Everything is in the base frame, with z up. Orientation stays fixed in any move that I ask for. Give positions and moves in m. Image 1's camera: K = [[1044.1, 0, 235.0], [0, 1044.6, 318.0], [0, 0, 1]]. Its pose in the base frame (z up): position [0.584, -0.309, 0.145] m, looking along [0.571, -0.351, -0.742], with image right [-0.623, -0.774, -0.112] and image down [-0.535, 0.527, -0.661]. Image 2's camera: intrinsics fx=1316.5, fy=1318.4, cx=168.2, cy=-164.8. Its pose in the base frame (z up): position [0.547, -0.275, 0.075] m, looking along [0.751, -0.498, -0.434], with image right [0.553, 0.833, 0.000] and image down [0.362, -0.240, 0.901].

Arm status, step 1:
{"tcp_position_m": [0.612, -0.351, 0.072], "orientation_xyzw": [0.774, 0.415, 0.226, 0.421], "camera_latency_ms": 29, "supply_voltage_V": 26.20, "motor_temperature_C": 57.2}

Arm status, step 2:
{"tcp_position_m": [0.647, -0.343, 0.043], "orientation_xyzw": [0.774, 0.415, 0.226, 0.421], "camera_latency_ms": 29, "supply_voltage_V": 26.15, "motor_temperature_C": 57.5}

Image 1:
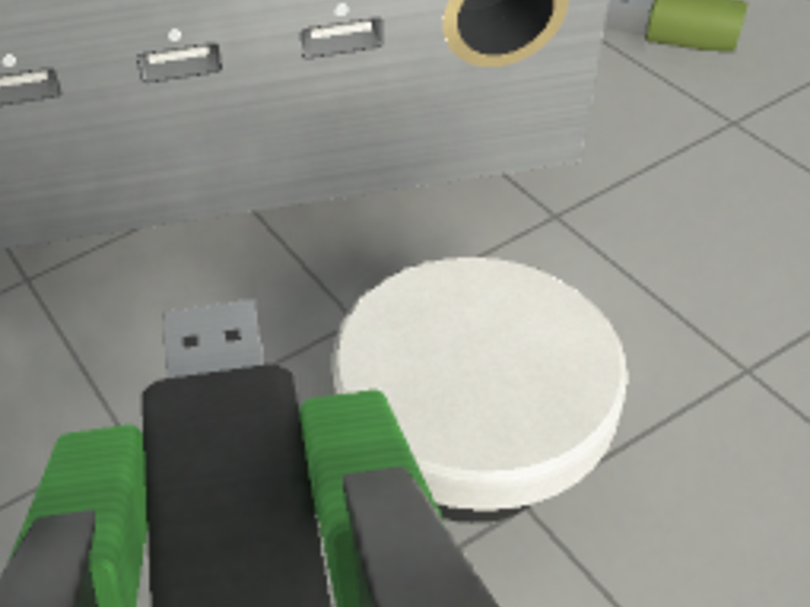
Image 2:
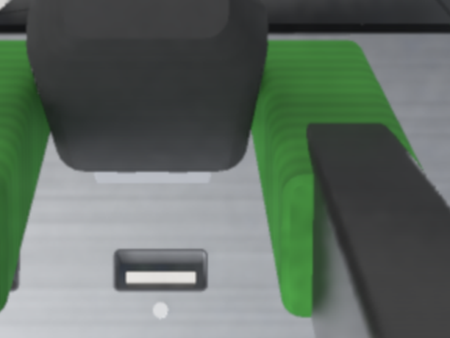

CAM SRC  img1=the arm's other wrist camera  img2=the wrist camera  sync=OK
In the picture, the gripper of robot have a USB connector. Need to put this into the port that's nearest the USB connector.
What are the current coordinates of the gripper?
[0.647, -0.343, 0.043]
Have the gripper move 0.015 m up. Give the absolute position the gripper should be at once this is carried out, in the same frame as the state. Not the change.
[0.647, -0.343, 0.058]
